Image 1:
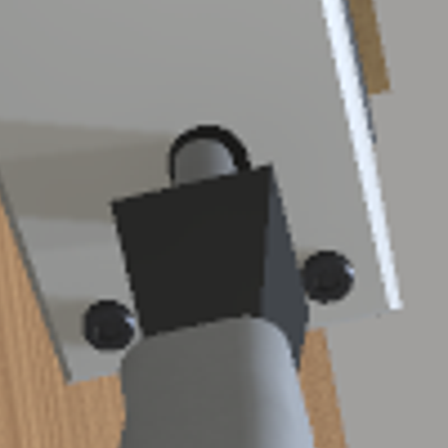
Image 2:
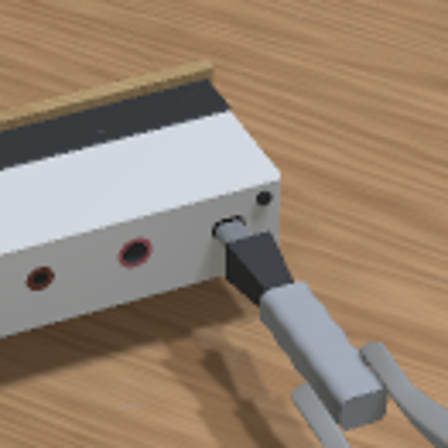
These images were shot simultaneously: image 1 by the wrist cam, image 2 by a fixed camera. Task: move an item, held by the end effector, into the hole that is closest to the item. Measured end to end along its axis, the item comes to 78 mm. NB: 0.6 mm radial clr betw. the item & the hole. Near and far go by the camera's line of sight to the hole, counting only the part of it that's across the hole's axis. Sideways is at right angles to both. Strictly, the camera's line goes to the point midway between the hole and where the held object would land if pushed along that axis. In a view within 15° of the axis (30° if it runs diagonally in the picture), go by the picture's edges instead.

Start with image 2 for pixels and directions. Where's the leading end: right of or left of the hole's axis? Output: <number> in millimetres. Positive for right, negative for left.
-0.2
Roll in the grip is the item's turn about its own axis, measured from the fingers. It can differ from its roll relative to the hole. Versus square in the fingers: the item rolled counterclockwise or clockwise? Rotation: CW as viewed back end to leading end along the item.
Clockwise
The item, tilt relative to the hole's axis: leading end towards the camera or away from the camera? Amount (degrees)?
0.0 deg
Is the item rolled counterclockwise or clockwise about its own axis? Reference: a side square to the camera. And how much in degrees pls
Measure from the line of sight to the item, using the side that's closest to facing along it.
Hard to tell from this view: probably between 40.0 deg clockwise and 3.0 deg clockwise. A closer look or another angle would help.
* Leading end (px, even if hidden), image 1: [209, 184]
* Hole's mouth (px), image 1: [213, 183]
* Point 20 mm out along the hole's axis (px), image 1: [219, 310]
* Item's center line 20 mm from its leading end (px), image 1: [214, 311]
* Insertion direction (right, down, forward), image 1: [-0.06, -0.67, 0.74]
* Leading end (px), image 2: [228, 228]
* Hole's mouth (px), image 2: [228, 227]
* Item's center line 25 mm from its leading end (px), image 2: [269, 283]
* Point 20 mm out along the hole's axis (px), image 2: [260, 270]
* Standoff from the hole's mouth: 0.2 mm
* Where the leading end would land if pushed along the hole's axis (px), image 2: [228, 228]
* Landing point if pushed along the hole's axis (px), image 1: [209, 184]
